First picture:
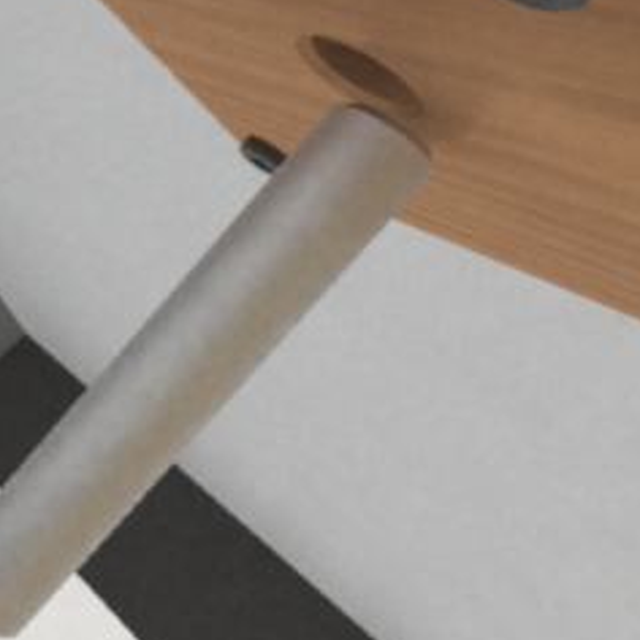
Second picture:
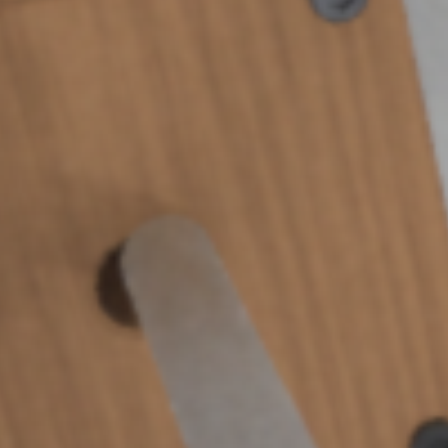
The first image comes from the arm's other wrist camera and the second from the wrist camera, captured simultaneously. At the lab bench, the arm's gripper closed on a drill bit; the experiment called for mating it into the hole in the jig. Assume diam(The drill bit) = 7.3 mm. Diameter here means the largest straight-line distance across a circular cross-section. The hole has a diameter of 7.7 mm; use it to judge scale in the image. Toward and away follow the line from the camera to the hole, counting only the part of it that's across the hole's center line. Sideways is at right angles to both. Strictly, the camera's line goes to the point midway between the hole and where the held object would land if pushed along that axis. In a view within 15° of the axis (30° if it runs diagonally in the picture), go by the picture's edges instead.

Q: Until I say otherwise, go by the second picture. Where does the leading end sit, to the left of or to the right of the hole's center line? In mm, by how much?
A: 2.6 mm right

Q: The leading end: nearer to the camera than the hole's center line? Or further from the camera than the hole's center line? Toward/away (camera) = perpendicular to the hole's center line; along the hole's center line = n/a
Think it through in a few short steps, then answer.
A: The second picture: leading end at x=165, y=255, hole at x=144, y=287
The first picture: leading end at x=388, y=130, hole at x=357, y=77
Let g be the gap along the axis, d the offset away from the second picture's camera, and s the offset to the right in the second picture
s ≈ 2.6 mm
In the second picture it looks -1.6 mm out along the axis: 0.39 g + 0.92 d - 0.02 s = -1.6
In the first picture it looks 1.6 mm out along the axis: 0.96 g + 0.23 d + 0.18 s = 1.6
Solving: g = 1.8 mm, d = -2.4 mm
Answer: Nearer

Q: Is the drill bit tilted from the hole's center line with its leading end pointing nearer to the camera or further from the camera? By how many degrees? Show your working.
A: If it were straight, the drill bit would be seen about 22° from end-on
It's seen about 24° from end-on
Its rear end leans 24 - 22 = 2° further from the camera, so its leading end points nearer to the camera
Answer: 2 deg nearer
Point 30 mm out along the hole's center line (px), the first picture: x=61, y=441
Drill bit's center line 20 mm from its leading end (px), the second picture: x=212, y=362
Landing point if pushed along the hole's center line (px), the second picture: x=162, y=247
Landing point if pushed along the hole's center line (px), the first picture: x=408, y=107

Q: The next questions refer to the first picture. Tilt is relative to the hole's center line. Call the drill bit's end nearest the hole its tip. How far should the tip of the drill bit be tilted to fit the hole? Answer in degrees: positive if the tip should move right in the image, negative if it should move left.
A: -2°

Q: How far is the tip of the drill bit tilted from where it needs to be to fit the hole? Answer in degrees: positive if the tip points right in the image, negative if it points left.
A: +2°
